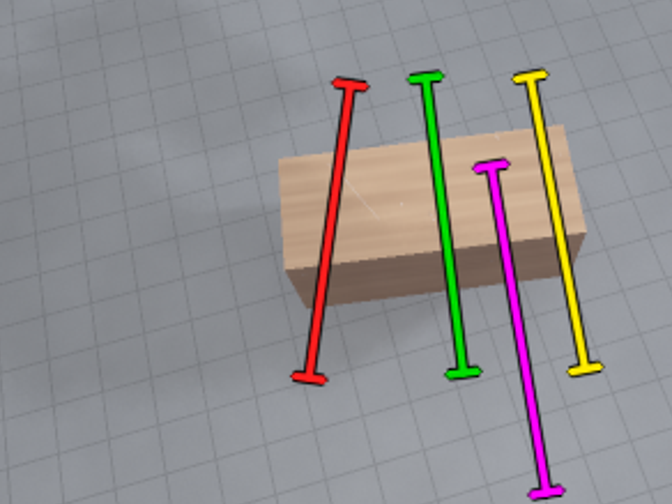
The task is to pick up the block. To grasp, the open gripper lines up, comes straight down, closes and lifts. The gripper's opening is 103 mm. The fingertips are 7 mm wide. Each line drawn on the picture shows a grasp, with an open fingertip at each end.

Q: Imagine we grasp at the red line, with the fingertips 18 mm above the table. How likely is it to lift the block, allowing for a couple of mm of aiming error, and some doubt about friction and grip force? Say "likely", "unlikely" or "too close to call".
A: likely
